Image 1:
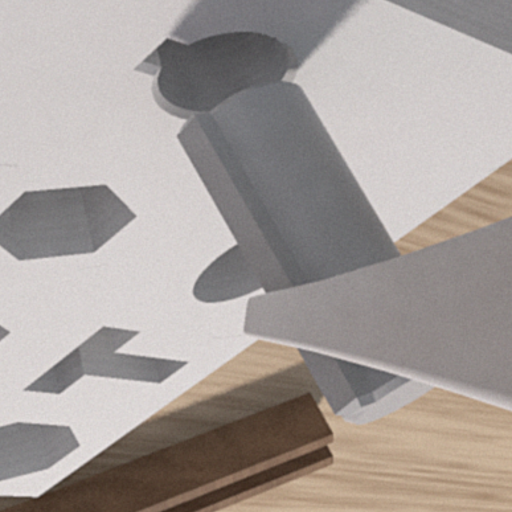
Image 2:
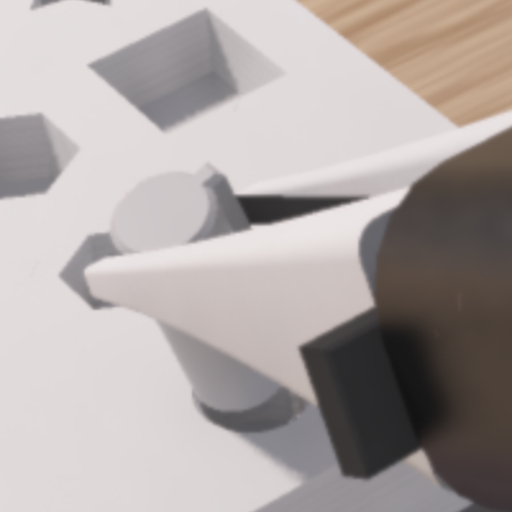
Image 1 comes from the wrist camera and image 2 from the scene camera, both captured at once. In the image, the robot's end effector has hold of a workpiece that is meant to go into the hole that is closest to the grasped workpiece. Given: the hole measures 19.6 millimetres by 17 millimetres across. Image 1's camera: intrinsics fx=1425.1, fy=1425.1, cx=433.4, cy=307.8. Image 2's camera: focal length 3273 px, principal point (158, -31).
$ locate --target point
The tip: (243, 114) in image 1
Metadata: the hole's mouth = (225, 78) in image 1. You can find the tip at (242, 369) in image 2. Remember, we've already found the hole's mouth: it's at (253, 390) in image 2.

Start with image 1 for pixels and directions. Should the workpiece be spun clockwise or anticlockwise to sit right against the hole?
clockwise

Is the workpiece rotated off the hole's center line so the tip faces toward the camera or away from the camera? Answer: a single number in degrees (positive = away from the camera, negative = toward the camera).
-10

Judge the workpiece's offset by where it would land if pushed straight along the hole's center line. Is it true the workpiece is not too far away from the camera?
No

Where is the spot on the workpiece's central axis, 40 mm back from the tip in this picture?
(401, 384)

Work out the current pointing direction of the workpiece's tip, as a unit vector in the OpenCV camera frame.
[-0.50, -0.84, 0.20]

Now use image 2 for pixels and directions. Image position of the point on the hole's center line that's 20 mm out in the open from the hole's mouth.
(241, 292)

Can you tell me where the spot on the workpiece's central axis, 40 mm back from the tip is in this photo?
(164, 218)

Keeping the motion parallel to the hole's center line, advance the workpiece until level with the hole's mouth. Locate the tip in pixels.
(245, 394)

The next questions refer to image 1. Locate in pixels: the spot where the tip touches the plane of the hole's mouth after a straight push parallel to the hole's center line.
(234, 81)

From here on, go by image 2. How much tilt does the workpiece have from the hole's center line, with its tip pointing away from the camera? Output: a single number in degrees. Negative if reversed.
12
